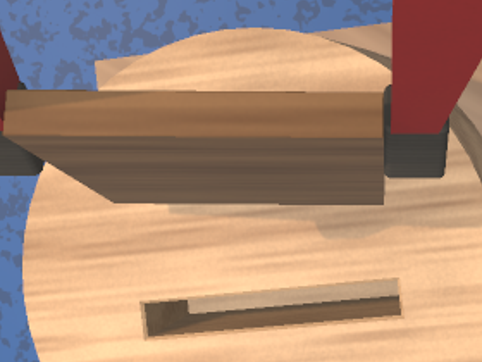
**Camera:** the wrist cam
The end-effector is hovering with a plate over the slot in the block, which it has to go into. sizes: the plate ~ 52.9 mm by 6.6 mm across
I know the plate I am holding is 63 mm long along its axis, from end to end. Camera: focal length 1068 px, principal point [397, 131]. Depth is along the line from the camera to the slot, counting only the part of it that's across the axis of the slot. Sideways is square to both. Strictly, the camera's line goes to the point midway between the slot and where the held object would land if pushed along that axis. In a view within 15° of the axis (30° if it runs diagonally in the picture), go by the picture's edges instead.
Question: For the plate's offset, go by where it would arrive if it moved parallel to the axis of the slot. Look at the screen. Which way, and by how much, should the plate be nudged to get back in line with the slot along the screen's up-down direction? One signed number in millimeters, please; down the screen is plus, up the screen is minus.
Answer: +24 mm

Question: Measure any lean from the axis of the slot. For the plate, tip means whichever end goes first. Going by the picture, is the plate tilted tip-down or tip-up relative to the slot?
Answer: tip-down

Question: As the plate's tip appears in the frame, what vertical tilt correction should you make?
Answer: Tip tilted up

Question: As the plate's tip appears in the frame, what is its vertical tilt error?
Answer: Tip tilted down

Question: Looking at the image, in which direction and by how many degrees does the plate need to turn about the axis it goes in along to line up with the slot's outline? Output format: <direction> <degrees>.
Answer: counterclockwise 6

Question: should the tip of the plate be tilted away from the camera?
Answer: no

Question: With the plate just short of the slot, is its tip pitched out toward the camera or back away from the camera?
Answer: Back away from the camera
